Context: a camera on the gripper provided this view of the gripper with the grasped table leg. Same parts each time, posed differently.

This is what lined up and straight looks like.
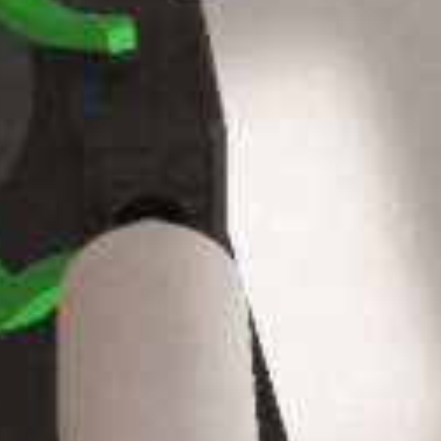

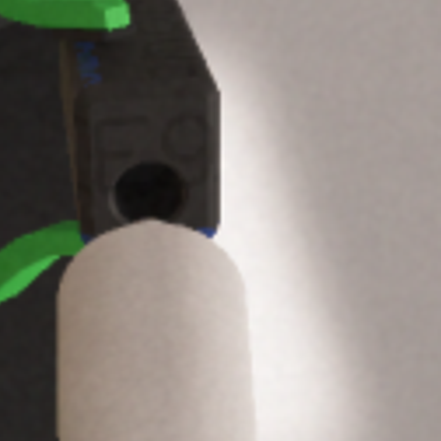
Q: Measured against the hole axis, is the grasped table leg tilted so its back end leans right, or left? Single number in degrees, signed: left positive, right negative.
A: 5.5
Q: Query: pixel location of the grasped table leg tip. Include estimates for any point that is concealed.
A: (149, 245)
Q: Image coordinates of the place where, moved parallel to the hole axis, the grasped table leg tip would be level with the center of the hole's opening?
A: (137, 194)
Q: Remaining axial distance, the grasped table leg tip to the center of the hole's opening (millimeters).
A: 13.9 mm

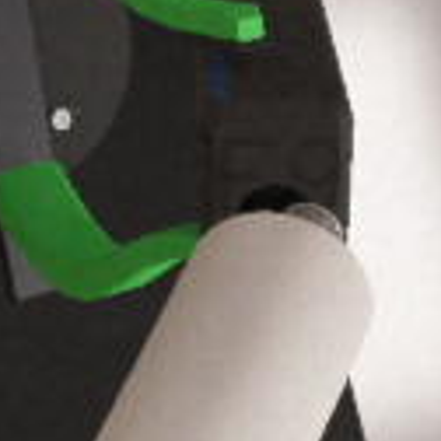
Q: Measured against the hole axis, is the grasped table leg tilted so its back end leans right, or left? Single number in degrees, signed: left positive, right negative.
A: 19.0
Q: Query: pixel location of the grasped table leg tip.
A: (310, 229)
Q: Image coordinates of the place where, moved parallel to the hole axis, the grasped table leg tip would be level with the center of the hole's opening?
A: (304, 193)
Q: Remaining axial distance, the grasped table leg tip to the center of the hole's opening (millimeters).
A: 8.6 mm

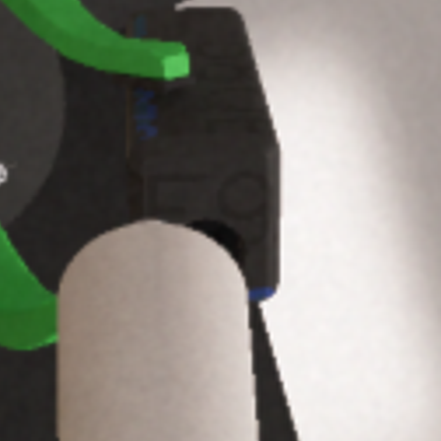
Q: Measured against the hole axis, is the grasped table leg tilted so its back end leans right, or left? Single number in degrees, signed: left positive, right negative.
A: 0.0
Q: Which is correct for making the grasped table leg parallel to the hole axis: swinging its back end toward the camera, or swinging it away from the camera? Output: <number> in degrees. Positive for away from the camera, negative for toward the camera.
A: 0.0
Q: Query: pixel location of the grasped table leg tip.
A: (149, 245)
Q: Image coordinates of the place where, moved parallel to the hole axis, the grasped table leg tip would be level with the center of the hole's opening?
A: (149, 227)
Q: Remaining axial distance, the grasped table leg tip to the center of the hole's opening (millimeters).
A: 4.7 mm

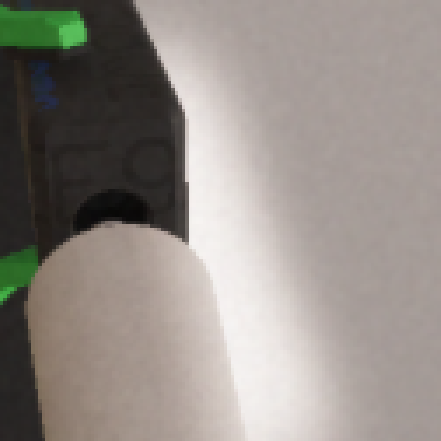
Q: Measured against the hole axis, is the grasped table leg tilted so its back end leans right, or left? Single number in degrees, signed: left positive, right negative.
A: 2.1
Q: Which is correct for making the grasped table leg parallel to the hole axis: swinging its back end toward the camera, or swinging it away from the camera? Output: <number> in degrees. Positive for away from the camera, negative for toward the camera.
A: 0.4
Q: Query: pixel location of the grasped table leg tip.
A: (111, 247)
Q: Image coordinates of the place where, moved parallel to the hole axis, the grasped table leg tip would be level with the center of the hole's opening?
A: (108, 236)
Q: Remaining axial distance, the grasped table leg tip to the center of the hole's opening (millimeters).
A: 2.9 mm

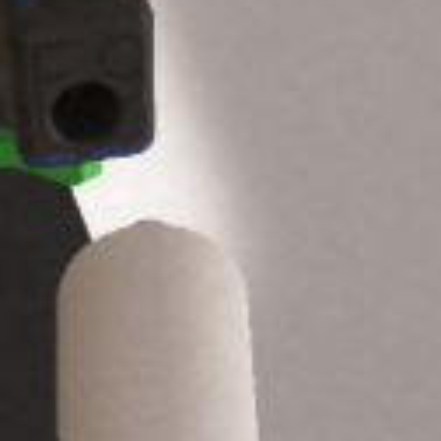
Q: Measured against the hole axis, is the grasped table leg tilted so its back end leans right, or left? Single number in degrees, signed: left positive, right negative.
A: 9.5
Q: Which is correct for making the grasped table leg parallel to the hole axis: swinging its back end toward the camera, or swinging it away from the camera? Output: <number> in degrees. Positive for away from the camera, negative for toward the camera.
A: 11.5
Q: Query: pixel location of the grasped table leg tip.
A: (149, 245)
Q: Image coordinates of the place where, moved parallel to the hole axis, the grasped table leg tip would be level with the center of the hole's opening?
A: (112, 150)
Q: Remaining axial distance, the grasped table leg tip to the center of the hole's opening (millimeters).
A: 22.0 mm

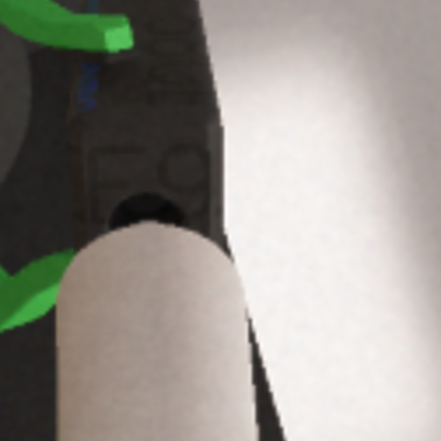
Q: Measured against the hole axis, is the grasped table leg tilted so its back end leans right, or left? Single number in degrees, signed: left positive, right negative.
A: -0.1
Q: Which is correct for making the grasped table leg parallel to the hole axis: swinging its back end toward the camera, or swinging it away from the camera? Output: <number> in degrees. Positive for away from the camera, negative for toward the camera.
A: 0.2
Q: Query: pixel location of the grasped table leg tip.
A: (148, 247)
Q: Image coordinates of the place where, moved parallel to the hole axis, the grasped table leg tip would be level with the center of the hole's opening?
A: (147, 229)
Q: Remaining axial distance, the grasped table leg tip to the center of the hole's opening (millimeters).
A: 4.9 mm

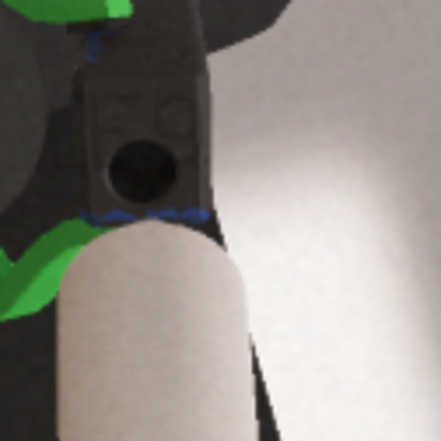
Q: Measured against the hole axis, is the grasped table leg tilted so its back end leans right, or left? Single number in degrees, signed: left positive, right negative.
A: -1.3
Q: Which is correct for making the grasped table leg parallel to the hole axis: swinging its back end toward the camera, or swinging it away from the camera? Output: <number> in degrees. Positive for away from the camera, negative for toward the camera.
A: -5.4
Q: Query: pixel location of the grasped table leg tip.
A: (149, 245)
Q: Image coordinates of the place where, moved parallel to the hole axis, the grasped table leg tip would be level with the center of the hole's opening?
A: (150, 179)
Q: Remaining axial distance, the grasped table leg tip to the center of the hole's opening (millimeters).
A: 22.8 mm
